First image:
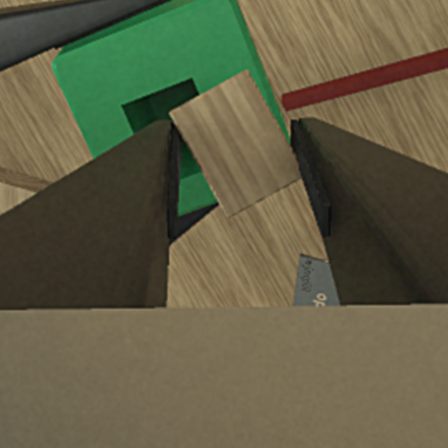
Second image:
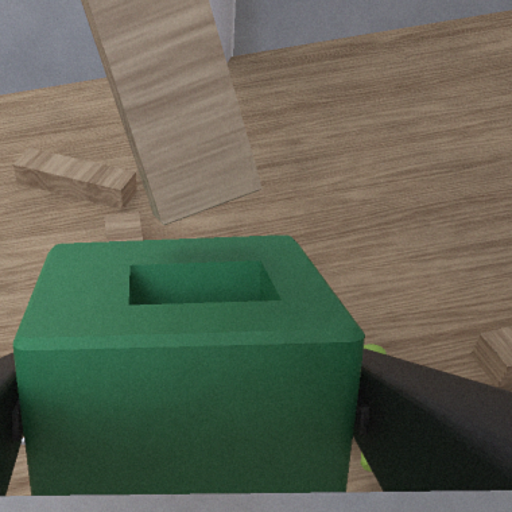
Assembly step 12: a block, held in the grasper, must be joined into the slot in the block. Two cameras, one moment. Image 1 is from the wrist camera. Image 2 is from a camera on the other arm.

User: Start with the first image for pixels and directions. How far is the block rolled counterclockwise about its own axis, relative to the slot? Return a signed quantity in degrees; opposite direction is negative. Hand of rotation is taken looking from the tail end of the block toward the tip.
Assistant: 7.3

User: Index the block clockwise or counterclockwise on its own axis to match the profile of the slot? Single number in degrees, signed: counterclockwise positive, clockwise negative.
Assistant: -7.3

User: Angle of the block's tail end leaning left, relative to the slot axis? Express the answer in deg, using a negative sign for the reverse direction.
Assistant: 1.0

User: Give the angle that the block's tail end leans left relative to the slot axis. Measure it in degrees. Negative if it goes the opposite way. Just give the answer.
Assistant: 1.0

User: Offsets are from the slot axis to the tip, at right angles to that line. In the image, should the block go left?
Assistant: Yes

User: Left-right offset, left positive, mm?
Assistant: -15 mm

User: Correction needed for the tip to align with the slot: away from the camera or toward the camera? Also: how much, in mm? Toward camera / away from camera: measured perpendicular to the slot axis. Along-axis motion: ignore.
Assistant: away, 3 mm

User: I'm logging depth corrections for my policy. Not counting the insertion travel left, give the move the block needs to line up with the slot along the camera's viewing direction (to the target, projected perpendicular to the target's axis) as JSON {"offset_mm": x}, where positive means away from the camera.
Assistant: {"offset_mm": 3}

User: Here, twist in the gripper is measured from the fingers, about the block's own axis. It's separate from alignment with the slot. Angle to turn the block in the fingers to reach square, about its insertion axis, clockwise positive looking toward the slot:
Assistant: +27.7°

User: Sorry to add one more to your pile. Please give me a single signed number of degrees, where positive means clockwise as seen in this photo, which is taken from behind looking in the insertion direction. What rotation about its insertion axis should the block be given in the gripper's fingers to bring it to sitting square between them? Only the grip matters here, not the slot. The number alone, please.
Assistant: 27.7

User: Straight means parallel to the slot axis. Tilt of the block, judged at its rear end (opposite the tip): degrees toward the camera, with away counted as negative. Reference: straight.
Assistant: 17.9°

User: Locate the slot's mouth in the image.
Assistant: (174, 133)

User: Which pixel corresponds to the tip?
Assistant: (229, 135)

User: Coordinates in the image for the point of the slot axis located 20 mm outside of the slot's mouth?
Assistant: (172, 159)

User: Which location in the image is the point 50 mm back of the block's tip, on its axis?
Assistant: (233, 139)

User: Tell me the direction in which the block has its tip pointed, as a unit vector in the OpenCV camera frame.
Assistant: [0.05, 0.05, 1.00]

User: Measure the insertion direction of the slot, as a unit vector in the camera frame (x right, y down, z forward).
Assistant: [0.03, -0.26, 0.96]

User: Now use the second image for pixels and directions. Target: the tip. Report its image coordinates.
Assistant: (205, 203)

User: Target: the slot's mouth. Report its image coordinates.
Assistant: (199, 281)

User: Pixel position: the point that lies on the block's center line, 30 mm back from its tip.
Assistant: (157, 52)

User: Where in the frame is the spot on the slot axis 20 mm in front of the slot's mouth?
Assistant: (200, 174)

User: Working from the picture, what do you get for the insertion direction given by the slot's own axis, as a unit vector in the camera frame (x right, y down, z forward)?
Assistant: [0.06, 0.91, 0.41]

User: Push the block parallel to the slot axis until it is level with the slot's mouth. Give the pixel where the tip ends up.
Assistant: (204, 255)

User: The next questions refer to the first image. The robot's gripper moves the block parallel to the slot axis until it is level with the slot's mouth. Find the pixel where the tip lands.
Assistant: (227, 122)

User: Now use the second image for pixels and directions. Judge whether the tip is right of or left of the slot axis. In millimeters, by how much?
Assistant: right, 1 mm

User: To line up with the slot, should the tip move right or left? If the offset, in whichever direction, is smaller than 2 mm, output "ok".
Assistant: ok
